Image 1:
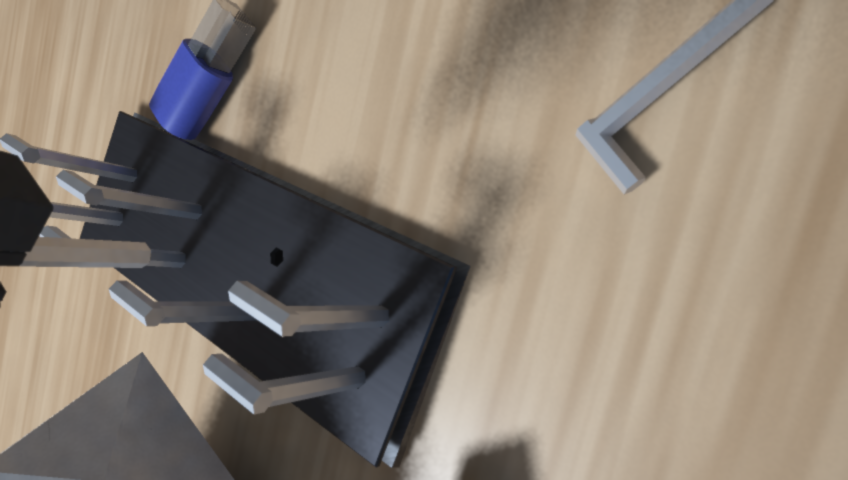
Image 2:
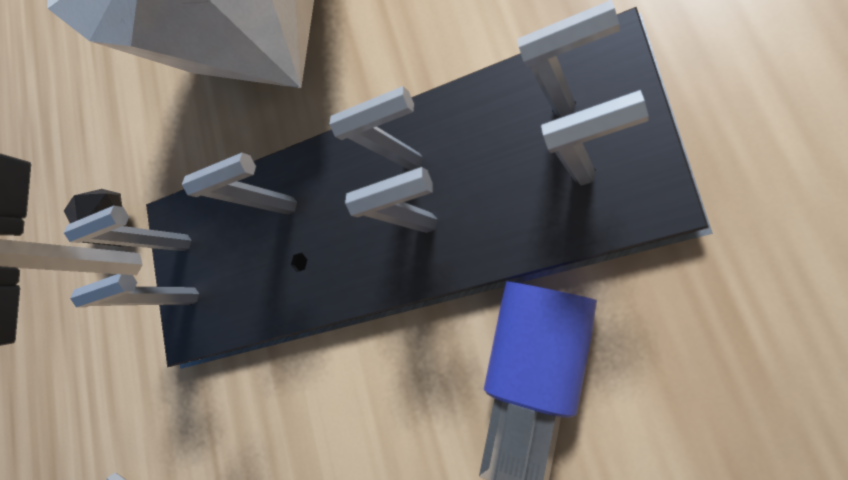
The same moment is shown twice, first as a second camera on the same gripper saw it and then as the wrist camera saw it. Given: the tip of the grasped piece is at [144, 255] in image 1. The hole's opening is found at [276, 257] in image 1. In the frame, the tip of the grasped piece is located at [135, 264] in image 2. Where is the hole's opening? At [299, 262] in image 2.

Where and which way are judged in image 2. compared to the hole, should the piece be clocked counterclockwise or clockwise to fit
counterclockwise
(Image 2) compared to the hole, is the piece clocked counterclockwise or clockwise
clockwise
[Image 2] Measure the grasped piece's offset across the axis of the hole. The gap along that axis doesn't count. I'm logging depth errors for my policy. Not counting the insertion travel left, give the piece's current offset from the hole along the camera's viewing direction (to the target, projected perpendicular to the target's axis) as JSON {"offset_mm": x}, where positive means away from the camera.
{"offset_mm": 7.2}
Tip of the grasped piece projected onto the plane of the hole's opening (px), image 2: [272, 272]
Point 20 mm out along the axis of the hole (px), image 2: [240, 256]
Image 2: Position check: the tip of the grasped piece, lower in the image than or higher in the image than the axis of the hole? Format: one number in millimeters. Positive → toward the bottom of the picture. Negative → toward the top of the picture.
2.9
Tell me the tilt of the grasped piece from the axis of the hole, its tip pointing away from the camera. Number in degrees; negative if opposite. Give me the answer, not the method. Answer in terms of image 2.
-3
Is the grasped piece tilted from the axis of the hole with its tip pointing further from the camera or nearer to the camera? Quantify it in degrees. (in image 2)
Nearer, 3°
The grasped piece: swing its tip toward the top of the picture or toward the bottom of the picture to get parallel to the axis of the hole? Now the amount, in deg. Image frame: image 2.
Up, 1°
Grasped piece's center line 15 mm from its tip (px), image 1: [52, 252]
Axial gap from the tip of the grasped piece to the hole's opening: 38.3 mm
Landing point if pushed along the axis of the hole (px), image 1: [298, 267]
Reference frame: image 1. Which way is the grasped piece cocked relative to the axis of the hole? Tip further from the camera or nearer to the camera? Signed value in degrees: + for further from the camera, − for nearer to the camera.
2
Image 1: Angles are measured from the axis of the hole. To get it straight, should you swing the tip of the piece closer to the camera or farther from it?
closer
